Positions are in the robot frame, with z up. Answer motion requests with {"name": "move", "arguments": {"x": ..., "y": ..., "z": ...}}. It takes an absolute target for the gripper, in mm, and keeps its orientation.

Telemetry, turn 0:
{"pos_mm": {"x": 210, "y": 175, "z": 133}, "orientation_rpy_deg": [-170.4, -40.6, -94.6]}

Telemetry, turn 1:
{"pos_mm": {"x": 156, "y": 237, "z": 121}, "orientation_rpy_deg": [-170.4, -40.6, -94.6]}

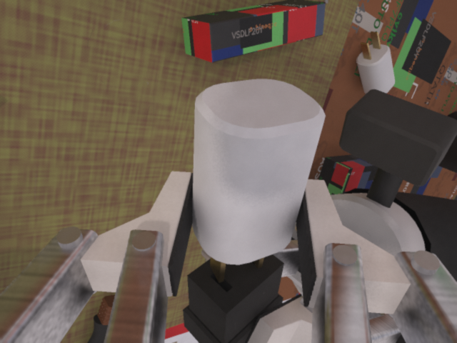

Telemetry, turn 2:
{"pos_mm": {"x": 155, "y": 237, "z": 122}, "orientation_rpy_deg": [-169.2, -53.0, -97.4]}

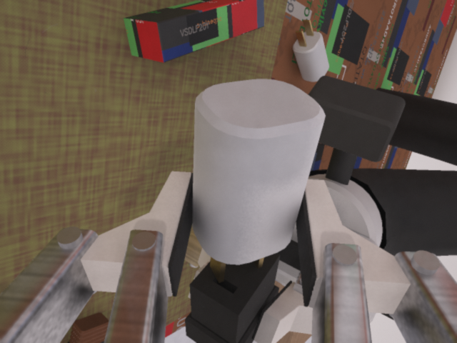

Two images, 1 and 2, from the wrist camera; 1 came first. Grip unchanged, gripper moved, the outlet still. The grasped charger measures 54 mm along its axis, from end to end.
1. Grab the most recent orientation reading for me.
[-169.2, -53.0, -97.4]

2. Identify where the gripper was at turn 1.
{"x": 156, "y": 237, "z": 121}

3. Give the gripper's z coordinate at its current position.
122
